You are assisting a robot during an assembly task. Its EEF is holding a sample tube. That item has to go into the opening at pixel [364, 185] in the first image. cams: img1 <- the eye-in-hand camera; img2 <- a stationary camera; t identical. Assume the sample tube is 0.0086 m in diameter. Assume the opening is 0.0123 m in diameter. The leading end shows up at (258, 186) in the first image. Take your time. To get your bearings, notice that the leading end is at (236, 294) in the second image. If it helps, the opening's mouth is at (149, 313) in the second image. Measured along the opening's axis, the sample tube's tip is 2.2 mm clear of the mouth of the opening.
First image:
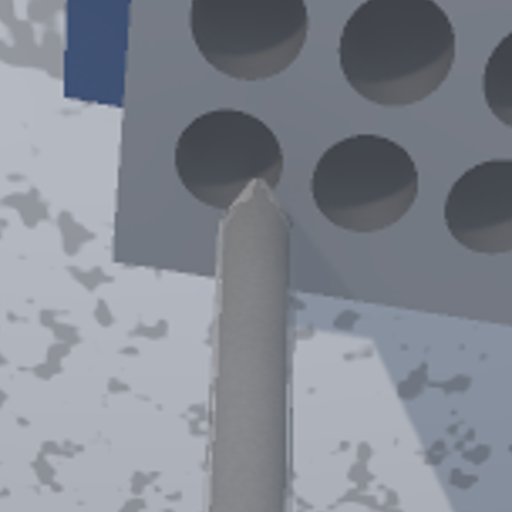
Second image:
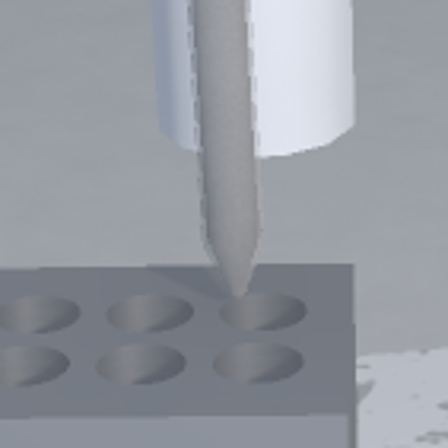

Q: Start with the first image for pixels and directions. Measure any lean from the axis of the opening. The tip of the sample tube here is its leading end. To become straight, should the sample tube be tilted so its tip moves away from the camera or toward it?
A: It should be tilted so its tip moves away from the camera.
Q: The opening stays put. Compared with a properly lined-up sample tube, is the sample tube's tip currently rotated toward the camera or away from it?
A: The tip is rotated 5.3° toward the camera.
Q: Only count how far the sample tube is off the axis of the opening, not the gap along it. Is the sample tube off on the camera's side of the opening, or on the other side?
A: the camera's side
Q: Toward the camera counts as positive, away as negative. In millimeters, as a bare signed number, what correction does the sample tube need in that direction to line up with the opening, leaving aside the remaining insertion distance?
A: -1.1
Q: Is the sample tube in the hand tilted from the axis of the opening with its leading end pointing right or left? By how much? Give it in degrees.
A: left, 0.5°
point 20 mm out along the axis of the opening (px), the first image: (367, 293)
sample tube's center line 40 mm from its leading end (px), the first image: (249, 454)
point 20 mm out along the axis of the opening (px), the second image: (142, 181)
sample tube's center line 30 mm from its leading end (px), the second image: (223, 87)
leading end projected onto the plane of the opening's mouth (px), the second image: (237, 308)
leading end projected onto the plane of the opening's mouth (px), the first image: (259, 174)
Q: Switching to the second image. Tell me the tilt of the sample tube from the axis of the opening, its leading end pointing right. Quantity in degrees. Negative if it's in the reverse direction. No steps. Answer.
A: 0.9
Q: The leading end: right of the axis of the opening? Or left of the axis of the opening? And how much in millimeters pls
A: right, 12.3 mm
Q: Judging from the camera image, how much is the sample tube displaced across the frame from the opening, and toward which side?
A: 12.3 mm toward the right
